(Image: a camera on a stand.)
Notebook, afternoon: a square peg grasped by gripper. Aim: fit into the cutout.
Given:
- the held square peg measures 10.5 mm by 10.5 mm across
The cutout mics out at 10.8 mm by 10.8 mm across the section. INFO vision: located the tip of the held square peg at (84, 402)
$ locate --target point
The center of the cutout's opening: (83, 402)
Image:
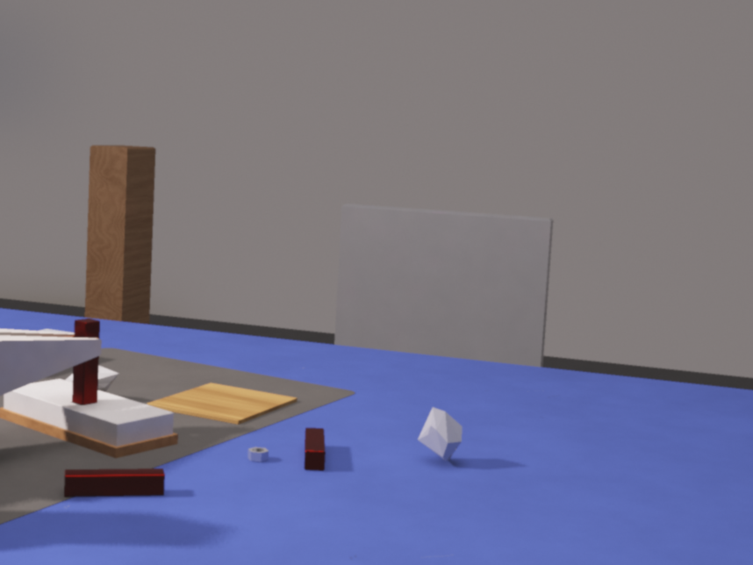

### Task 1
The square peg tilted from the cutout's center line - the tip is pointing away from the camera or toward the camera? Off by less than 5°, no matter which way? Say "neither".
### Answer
neither

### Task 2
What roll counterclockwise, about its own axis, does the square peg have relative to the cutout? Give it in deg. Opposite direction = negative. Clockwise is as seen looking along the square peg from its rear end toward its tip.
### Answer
0

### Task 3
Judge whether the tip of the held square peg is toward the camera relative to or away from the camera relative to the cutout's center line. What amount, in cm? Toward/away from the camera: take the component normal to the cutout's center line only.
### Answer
Can't tell exactly from this view: somewhere between 0.9 cm toward and 0.2 cm away. A closer look or another angle would help.
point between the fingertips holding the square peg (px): (91, 344)
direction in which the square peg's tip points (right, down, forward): [-0.05, 0.99, 0.10]
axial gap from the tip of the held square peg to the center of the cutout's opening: 0.0 cm
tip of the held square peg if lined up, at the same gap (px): (83, 402)
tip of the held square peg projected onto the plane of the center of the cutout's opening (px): (84, 402)
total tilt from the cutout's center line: 0°
